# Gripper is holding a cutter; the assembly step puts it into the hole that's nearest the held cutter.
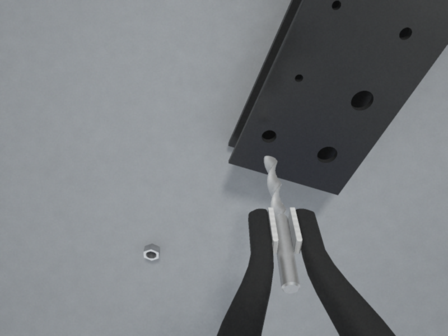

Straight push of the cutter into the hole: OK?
Not yet. Move the cutter 1.1 mm right. Then slide it straight in.

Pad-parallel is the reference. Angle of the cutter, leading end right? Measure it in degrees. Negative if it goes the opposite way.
0

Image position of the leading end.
(270, 158)

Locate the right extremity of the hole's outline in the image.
(276, 135)

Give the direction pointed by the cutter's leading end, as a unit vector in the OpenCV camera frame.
[0.00, -0.62, 0.78]

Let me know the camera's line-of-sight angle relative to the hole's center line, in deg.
33

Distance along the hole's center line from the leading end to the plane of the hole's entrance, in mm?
16.7 mm

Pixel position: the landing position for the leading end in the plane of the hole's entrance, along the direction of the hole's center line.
(266, 137)
